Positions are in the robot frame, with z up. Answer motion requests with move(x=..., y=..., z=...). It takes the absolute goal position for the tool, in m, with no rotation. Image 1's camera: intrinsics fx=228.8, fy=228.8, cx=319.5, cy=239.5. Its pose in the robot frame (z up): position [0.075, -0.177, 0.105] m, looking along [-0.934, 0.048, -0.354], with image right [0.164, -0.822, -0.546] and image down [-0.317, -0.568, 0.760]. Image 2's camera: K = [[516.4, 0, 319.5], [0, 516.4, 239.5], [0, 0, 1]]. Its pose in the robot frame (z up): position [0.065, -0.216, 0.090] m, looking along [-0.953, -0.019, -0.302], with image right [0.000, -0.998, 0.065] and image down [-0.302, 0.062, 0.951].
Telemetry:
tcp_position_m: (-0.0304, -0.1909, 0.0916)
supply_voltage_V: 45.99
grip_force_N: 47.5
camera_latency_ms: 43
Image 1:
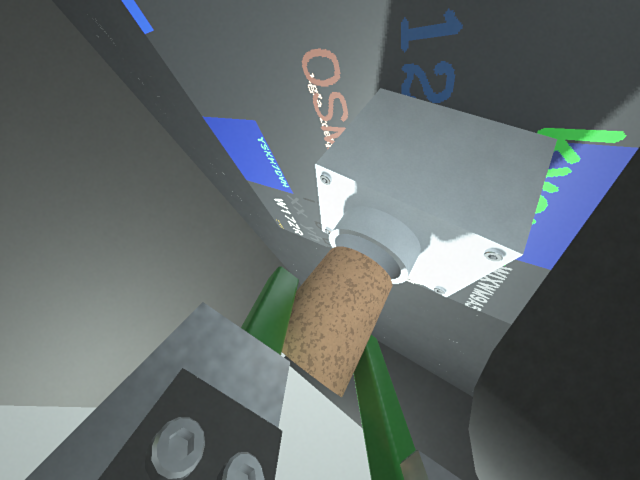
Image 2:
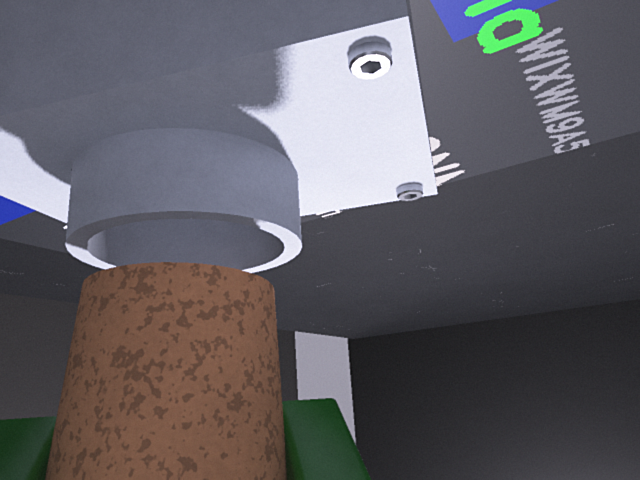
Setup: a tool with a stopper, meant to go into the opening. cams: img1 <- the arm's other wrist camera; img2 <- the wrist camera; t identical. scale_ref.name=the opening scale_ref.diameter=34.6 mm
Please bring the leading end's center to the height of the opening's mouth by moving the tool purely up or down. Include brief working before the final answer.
Now at (-0.0304, -0.1909, 0.0916)
Move by (0.0000, 0.0000, -0.0081)
x: -0.0304 + 0.0000 = -0.0304
y: -0.1909 + 0.0000 = -0.1909
z: 0.0916 - 0.0081 = 0.0835
Answer: move(x=-0.0304, y=-0.1909, z=0.0835)
